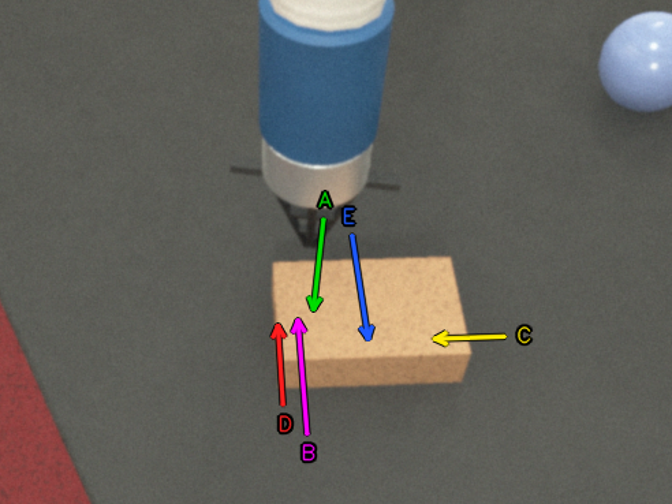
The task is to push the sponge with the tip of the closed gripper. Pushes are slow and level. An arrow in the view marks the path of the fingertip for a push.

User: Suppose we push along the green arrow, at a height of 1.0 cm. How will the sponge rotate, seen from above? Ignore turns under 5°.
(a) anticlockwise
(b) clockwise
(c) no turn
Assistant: a

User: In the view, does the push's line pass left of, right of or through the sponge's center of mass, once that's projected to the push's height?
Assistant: Left of it

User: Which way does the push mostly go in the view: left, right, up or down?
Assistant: down

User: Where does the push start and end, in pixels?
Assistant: From [323, 219] to [313, 309]
